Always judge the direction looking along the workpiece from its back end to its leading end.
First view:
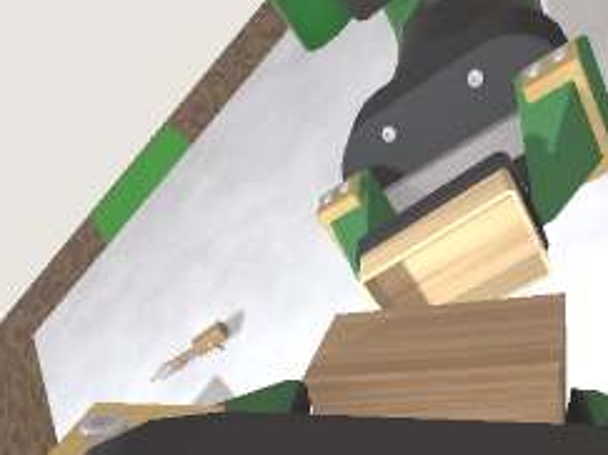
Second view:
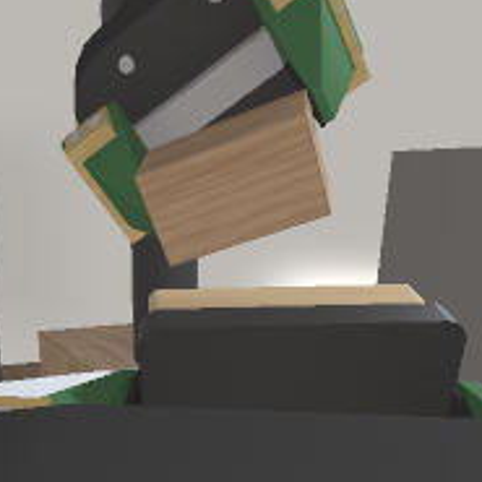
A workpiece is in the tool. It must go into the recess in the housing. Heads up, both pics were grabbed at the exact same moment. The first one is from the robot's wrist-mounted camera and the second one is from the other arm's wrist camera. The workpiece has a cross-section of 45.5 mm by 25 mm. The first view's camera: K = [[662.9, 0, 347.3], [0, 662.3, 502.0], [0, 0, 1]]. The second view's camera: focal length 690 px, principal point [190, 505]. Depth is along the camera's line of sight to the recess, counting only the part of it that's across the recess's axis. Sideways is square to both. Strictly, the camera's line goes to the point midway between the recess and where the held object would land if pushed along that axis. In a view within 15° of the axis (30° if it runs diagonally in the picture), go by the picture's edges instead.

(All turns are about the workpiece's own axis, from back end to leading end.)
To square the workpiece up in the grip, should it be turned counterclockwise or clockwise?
clockwise
